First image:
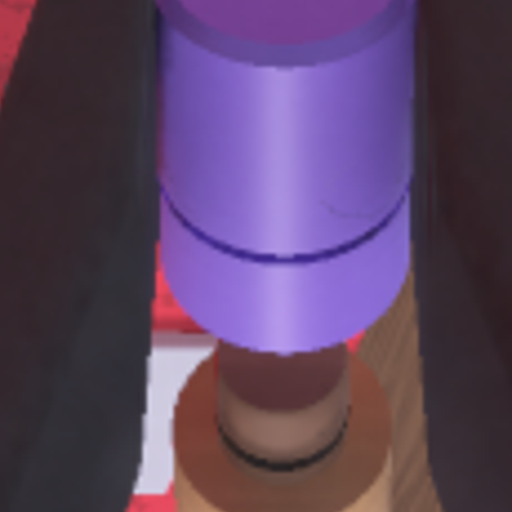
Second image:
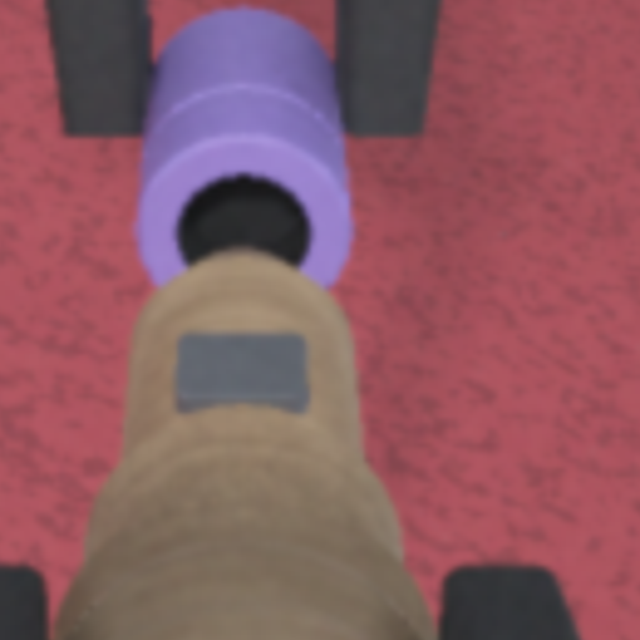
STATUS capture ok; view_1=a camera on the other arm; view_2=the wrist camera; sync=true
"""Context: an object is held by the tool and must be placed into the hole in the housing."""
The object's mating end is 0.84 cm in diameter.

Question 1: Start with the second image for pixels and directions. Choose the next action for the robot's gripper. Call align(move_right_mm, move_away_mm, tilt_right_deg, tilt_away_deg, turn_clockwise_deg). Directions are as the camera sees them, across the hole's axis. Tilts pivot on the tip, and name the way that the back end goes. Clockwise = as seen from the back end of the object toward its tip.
align(0.2, 0.0, 0, 0, 0)
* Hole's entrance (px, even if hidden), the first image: (284, 249)
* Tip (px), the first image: (281, 354)
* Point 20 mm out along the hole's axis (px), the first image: (284, 456)
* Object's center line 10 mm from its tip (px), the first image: (282, 454)
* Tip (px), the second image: (241, 303)
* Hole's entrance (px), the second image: (243, 234)
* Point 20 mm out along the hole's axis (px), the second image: (244, 384)
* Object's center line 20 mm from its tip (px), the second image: (242, 470)
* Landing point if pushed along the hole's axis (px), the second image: (240, 234)
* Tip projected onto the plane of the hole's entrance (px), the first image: (281, 249)
